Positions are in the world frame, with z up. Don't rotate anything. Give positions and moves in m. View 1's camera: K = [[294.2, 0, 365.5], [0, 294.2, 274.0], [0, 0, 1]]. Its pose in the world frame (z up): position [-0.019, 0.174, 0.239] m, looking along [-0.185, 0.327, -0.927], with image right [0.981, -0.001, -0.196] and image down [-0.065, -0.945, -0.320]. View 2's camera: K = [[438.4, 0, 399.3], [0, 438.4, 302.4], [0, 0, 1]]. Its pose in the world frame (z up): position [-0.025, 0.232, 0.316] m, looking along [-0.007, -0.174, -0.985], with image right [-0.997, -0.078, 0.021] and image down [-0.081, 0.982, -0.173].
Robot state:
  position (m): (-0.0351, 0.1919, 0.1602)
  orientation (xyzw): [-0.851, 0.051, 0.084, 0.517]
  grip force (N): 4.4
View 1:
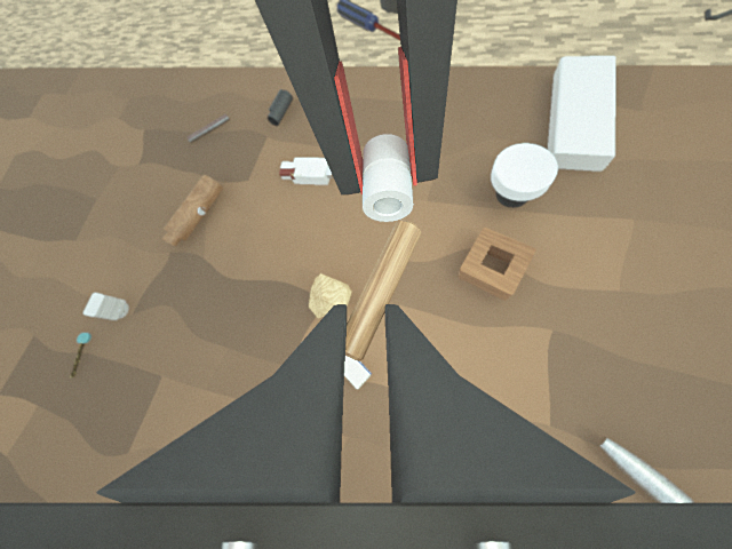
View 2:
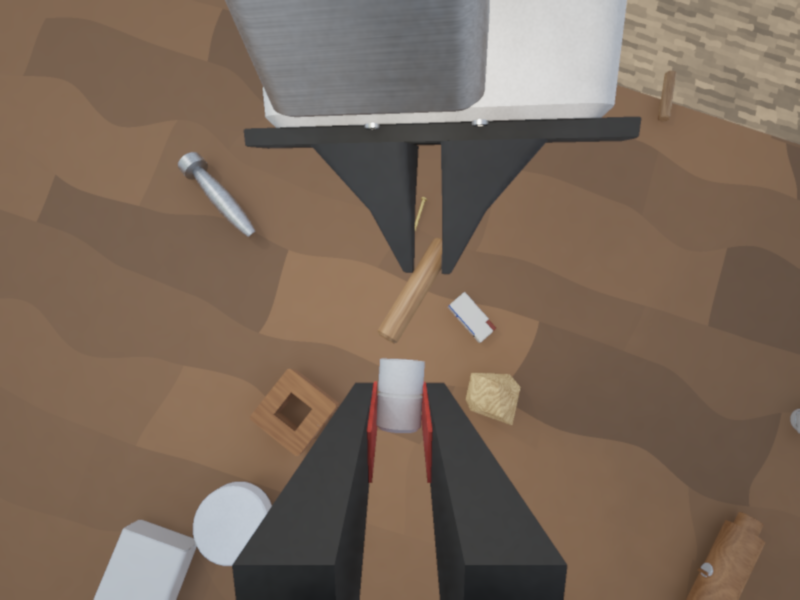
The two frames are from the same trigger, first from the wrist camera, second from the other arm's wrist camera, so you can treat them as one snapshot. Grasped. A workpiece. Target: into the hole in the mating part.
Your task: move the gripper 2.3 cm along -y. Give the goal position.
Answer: (-0.0351, 0.1689, 0.1602)
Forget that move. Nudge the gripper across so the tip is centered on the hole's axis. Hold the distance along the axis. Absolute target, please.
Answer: (-0.0414, 0.1919, 0.1610)
